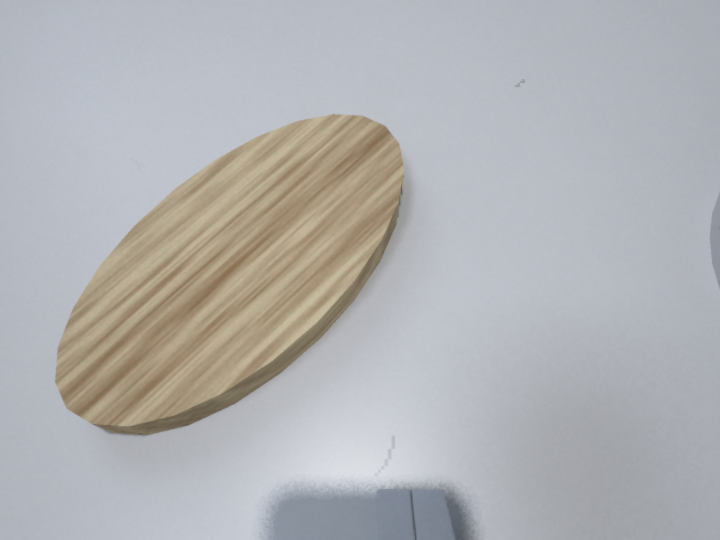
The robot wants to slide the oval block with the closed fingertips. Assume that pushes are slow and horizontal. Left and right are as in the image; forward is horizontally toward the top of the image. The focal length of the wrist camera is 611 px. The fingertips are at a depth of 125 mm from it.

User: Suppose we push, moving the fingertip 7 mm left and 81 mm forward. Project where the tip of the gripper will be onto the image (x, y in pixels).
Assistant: (371, 173)

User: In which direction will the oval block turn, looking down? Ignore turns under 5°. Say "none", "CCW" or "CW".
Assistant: CCW

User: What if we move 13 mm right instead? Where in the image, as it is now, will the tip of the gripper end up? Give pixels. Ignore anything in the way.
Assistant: (474, 513)

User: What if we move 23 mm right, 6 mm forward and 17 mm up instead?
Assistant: (544, 476)

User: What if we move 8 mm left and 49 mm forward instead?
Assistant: (369, 291)
